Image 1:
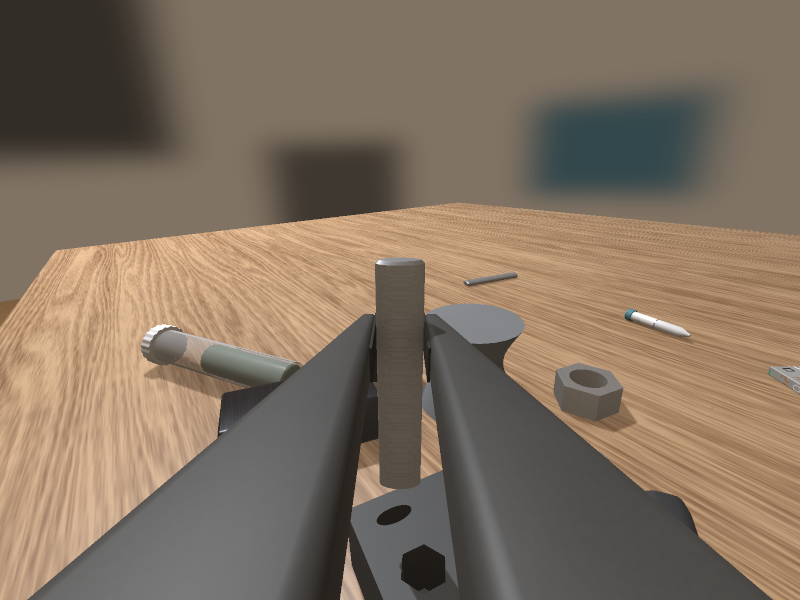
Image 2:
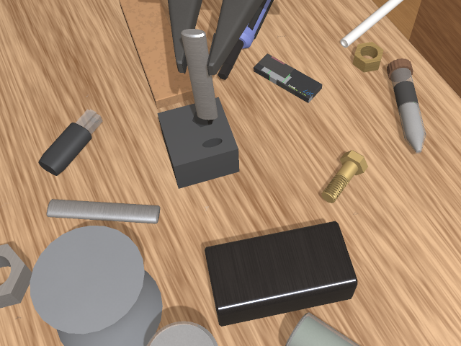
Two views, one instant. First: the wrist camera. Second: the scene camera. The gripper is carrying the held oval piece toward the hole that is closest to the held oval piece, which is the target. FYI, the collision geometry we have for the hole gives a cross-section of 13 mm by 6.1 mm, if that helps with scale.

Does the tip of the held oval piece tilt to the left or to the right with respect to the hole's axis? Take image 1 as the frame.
Left

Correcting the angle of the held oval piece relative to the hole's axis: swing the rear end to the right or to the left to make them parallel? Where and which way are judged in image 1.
Left

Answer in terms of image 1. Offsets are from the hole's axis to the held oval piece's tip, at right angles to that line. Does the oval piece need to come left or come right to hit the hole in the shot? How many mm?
Left, 2 mm

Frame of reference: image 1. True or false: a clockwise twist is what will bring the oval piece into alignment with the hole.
False

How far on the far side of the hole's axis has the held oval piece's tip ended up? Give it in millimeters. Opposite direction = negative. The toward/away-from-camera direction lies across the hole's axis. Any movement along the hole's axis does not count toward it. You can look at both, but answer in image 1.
-6

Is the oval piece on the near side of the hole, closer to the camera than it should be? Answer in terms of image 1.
Yes
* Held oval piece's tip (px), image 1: [400, 484]
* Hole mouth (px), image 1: [394, 514]
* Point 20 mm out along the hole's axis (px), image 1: [391, 469]
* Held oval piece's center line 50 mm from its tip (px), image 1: [400, 339]
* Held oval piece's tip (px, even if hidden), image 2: [207, 116]
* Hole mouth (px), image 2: [212, 142]
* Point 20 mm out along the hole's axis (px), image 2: [210, 124]
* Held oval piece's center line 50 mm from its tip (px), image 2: [198, 61]
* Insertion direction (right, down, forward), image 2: [0.04, 0.52, 0.85]
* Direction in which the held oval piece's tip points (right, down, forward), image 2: [0.07, 0.51, 0.86]
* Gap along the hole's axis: 19 mm
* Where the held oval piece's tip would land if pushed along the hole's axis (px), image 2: [209, 135]
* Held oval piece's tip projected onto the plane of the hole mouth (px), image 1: [401, 529]
